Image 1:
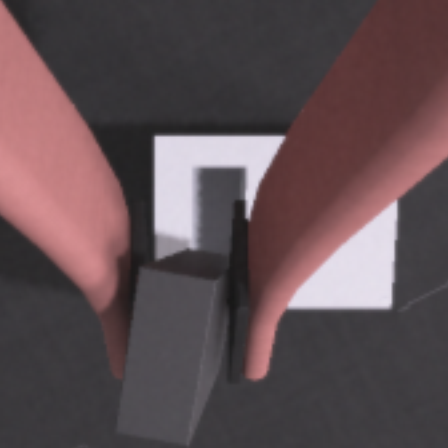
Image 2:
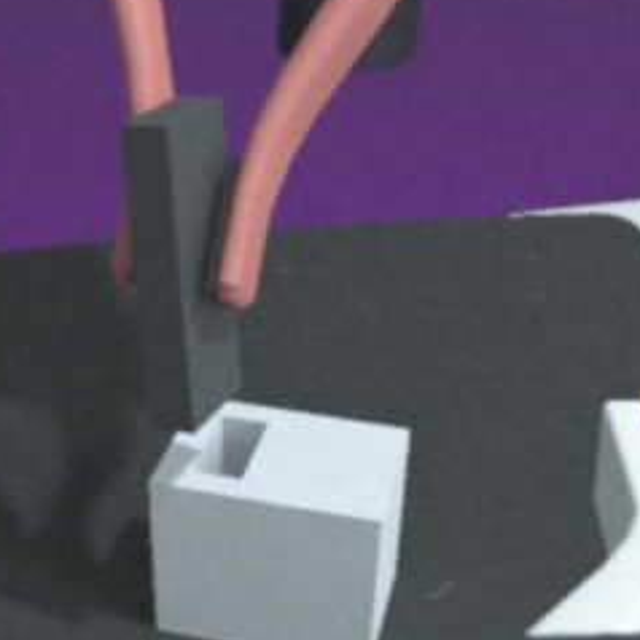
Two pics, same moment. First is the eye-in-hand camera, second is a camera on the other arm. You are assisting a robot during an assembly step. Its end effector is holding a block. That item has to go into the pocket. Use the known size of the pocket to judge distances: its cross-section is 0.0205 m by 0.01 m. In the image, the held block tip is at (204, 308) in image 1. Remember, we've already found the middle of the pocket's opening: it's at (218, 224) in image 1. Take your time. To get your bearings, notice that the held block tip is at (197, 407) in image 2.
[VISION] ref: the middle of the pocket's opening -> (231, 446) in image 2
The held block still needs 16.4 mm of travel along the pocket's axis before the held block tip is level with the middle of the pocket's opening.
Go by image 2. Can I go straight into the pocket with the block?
No. Tilt the block's tail end 4 deg right and 5 deg towards the camera, pivoting on its tip. Turn it 9 deg counterclockwise, as seen from its tail end. Shift the block 6.4 mm right and 11.5 mm away from the camera. Then push it straight in.
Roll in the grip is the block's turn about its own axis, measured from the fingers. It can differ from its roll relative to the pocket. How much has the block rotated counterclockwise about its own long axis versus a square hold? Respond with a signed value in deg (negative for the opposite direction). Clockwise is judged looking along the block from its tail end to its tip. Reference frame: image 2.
-9
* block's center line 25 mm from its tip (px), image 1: (190, 326)
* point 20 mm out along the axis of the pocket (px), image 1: (222, 234)
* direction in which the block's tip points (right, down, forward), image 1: [0.10, -0.22, 0.97]
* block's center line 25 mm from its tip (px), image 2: (185, 279)
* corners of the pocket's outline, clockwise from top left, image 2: (221, 415), (269, 422), (241, 479), (191, 471)
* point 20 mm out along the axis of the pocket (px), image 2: (231, 358)
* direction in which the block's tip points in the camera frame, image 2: [0.01, 0.87, 0.50]
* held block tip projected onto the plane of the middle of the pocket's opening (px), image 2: (198, 481)
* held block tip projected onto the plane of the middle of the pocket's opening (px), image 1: (203, 293)
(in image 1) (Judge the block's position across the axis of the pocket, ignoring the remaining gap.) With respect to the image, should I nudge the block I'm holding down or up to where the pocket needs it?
up
